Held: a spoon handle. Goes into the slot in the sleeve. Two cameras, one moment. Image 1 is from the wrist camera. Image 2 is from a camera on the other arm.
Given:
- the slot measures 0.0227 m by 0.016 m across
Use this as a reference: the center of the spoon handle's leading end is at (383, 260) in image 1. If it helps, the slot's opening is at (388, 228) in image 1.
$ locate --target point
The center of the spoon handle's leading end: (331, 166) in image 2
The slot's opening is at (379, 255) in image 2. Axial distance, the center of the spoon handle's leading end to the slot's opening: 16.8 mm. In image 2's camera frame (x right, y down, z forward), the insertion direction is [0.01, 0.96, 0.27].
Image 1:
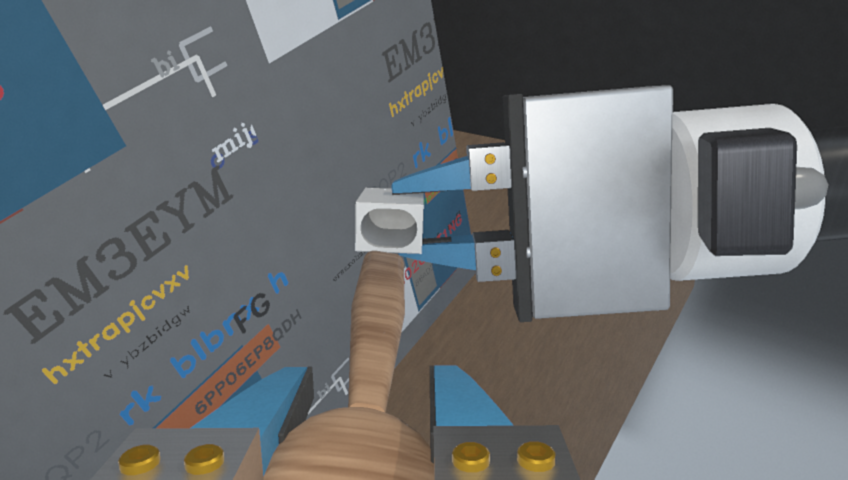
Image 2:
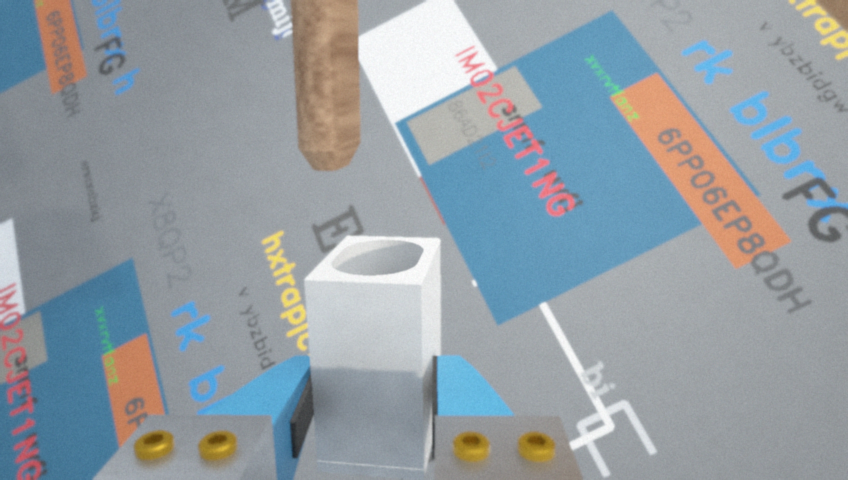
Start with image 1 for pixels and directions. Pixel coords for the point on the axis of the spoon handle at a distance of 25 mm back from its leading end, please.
(381, 278)
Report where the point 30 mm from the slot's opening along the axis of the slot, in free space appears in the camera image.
(383, 247)
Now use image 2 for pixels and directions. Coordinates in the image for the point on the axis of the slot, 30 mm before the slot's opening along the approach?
(373, 91)
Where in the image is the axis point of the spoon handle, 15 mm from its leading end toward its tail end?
(328, 81)
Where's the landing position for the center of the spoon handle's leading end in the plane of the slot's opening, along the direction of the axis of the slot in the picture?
(335, 253)
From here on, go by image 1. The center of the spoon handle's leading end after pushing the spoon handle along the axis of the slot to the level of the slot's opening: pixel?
(386, 249)
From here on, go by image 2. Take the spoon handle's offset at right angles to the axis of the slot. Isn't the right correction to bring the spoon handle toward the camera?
Yes
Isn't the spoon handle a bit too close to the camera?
No
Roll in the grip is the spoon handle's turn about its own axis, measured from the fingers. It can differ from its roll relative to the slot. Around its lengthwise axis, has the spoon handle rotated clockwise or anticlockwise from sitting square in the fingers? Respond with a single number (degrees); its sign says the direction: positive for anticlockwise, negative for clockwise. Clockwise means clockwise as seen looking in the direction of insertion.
-11
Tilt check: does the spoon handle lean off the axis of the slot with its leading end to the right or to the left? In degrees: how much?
Left, 1 degree
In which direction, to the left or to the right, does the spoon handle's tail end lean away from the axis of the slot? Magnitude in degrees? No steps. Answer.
Right, 1 degree
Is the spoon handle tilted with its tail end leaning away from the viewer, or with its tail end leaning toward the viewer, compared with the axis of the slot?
Toward
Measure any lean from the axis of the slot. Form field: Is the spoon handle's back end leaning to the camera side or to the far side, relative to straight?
The back end leans 3° to the camera side.
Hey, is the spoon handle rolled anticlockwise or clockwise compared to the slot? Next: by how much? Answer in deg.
Clockwise, 8 degrees
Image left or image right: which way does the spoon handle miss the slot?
Image left
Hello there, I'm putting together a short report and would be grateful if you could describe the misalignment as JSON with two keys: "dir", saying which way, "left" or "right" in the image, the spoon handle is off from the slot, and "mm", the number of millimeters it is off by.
{"dir": "left", "mm": 8}
